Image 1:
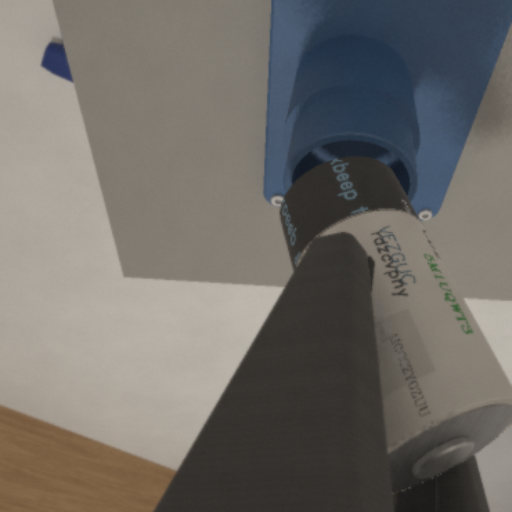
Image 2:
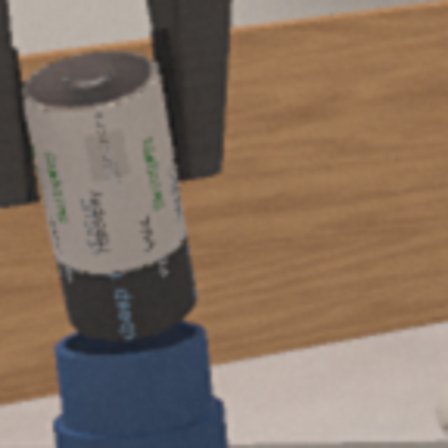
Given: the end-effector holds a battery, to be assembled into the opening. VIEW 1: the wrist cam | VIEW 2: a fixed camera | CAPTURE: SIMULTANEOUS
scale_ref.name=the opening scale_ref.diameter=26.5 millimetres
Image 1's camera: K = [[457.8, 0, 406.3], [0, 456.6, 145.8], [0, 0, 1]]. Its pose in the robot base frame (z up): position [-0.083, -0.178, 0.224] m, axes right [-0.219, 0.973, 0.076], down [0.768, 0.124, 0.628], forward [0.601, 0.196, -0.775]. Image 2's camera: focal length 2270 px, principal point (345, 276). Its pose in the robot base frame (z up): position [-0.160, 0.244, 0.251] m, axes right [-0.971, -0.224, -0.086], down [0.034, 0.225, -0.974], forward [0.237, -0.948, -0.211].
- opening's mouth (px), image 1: (351, 186)
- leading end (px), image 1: (341, 202)
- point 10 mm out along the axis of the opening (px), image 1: (350, 219)
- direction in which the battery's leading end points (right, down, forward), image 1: [-0.38, -0.61, 0.70]
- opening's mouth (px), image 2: (130, 337)
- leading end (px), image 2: (132, 306)
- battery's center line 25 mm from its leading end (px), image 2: (111, 196)
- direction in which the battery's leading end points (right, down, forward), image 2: [0.12, 0.86, 0.50]
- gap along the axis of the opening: 5.7 mm
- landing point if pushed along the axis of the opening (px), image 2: (135, 334)
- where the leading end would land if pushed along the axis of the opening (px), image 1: (341, 184)
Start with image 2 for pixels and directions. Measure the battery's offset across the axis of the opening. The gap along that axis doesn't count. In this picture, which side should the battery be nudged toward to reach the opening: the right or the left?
It should be nudged toward the left.
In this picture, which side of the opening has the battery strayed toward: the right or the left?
It has strayed toward the right.
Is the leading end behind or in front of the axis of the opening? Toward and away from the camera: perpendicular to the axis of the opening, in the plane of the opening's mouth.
behind
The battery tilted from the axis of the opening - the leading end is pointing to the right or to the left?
right
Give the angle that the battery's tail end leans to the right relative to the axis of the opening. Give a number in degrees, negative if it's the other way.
-4
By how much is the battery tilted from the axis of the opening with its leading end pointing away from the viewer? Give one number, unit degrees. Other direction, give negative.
18
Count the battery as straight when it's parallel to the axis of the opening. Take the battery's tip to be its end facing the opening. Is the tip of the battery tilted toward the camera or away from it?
away
